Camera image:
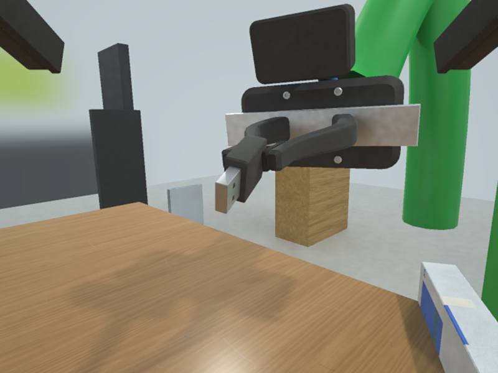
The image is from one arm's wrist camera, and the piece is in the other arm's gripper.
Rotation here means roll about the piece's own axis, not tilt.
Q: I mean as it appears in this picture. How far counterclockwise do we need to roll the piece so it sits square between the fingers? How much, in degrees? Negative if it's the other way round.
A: 15.0
